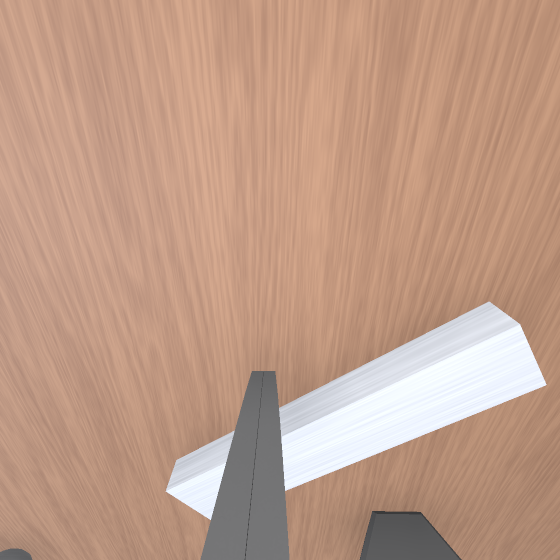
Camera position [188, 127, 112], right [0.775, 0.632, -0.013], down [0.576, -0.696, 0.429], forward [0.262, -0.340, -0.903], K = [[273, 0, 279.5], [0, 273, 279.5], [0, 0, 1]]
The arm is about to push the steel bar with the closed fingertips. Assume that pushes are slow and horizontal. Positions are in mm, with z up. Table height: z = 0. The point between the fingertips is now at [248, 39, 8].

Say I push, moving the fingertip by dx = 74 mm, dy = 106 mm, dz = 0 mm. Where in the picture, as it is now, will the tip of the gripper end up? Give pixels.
[538, 324]

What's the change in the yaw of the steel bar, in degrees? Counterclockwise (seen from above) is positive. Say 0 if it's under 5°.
-9

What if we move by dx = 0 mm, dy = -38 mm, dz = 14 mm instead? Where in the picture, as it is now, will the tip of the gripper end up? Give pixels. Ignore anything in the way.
[217, 443]
